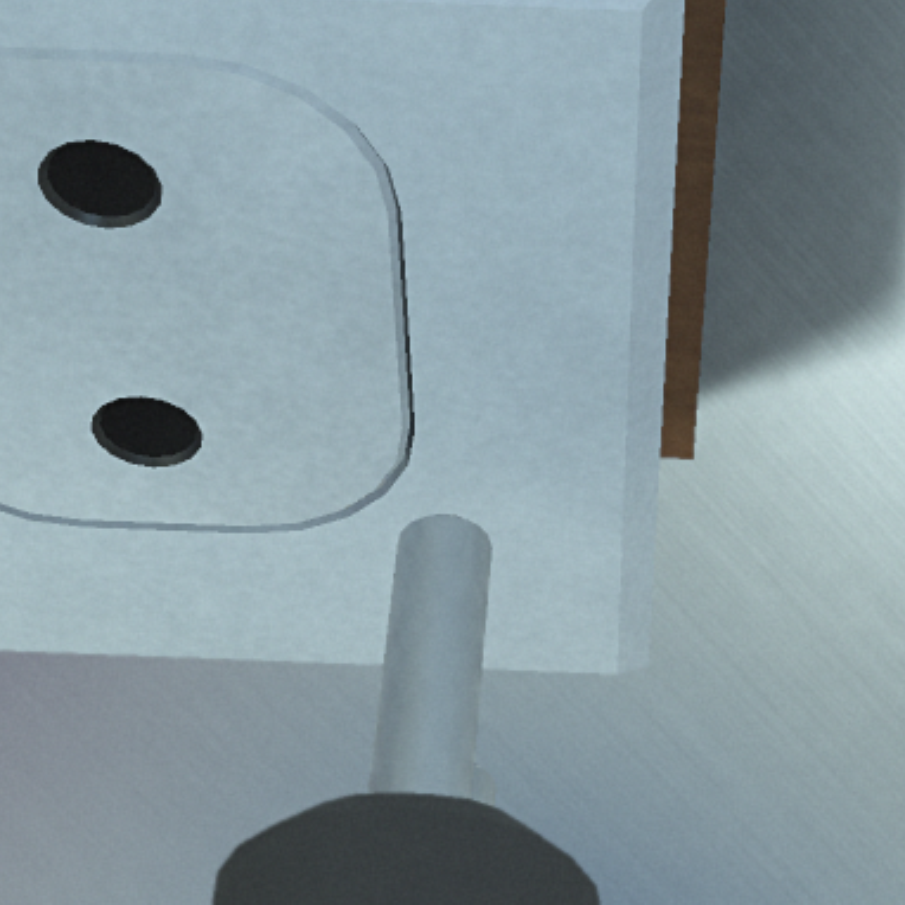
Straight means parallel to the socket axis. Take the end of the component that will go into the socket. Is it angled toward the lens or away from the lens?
Away from the lens
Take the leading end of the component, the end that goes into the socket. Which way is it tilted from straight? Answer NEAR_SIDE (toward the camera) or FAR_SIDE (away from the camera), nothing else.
FAR_SIDE
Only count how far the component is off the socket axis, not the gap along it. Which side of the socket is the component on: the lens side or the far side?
the far side
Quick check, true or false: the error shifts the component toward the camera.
False
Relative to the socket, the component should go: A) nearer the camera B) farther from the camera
A
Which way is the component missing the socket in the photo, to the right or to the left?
It's missing it to the right.
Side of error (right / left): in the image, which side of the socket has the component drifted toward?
Right
